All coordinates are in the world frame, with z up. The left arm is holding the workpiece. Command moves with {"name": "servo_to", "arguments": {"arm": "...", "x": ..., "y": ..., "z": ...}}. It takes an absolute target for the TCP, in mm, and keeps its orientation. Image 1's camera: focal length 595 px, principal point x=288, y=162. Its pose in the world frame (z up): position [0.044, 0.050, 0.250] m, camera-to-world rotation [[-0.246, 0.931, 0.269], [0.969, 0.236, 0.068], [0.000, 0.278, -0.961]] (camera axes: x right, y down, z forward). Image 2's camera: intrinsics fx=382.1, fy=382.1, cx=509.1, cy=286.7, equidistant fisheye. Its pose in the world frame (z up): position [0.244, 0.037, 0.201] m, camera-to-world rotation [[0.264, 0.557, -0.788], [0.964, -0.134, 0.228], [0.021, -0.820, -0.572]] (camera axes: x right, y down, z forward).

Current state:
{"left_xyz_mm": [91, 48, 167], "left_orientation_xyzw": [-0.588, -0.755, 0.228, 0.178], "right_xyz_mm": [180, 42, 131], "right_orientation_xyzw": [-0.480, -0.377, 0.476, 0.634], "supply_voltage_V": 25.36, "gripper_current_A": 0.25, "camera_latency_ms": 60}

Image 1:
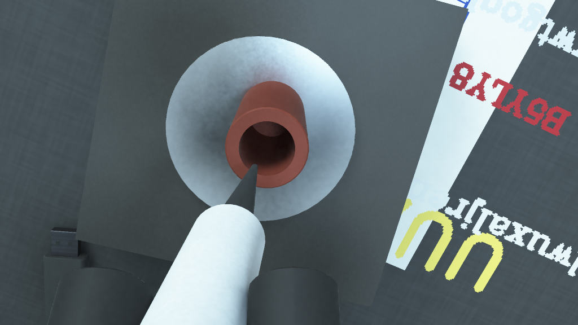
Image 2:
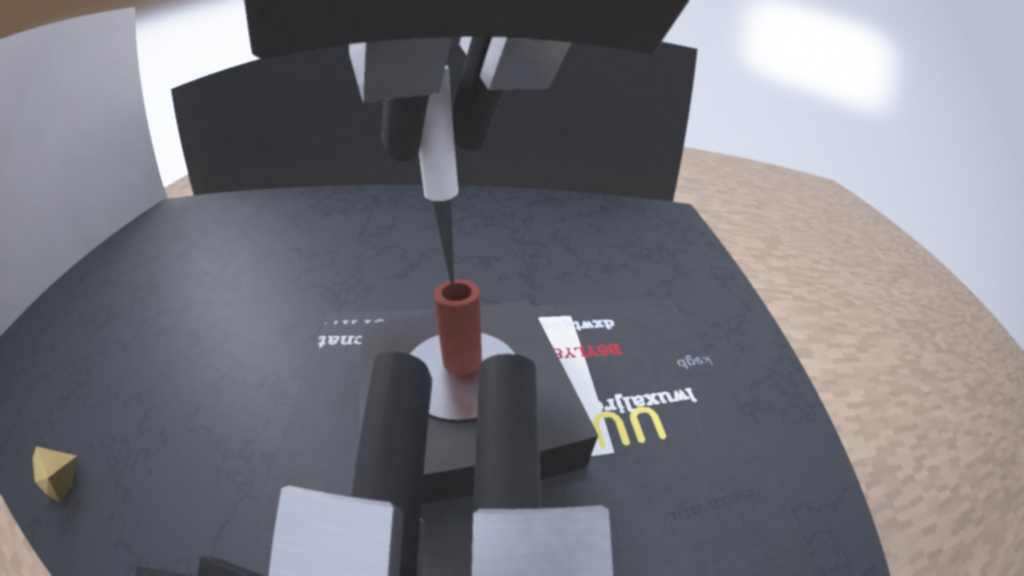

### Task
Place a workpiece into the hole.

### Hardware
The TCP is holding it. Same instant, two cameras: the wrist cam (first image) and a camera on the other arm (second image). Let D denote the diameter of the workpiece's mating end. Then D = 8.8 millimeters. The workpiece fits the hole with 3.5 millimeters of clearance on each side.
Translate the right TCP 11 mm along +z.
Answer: {"name": "servo_to", "arguments": {"arm": "right", "x": 180, "y": 42, "z": 142}}
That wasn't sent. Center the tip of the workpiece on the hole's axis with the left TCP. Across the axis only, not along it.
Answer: {"name": "servo_to", "arguments": {"arm": "left", "x": 87, "y": 50, "z": 167}}
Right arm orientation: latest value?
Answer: [-0.480, -0.377, 0.476, 0.634]
